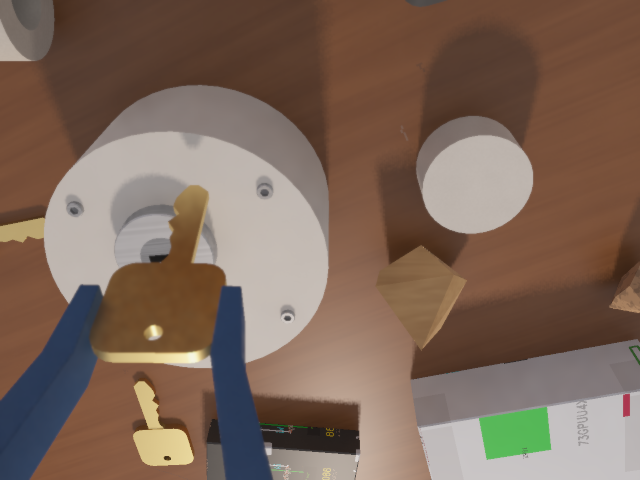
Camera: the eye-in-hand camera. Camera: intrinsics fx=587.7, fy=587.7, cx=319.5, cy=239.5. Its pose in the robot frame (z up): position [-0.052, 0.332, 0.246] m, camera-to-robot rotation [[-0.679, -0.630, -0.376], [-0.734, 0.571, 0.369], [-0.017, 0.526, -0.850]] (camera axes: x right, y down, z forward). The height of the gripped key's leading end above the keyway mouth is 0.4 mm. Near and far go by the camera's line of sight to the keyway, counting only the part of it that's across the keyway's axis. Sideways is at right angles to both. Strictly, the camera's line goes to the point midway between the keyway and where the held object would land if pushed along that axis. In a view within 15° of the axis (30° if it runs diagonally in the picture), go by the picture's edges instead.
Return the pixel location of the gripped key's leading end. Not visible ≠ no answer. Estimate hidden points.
[195, 188]
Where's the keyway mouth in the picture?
[164, 258]
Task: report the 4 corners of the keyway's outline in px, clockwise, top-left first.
[148, 255], [177, 253], [179, 260], [150, 262]
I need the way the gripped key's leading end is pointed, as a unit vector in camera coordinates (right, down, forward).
[0.00, -0.66, 0.75]
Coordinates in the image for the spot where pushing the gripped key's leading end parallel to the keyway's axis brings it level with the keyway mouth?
[195, 187]
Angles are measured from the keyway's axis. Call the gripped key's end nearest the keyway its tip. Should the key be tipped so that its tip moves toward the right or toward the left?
Its tip should move toward the right.
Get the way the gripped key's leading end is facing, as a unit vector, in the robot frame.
[0.13, -0.10, -0.99]
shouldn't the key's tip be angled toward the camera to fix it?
no
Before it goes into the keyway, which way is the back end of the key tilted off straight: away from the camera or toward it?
The back end is tilted 8.2° away from the camera.
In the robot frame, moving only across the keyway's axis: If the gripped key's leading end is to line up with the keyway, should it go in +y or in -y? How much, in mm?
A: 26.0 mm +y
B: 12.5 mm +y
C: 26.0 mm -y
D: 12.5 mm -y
A
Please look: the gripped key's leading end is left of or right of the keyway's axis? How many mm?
0.1 mm right
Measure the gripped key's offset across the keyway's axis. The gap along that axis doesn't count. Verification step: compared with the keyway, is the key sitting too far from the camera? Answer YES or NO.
NO
